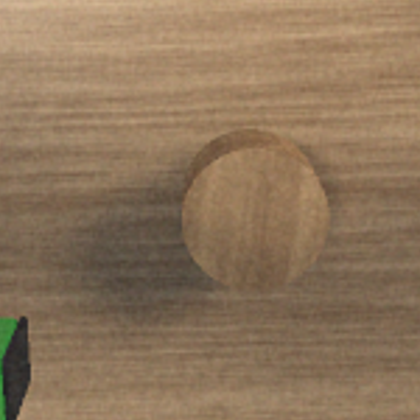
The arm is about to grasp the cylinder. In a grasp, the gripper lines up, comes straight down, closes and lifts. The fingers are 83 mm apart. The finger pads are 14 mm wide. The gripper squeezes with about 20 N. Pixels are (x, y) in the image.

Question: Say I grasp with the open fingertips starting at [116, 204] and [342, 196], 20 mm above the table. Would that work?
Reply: Yes.
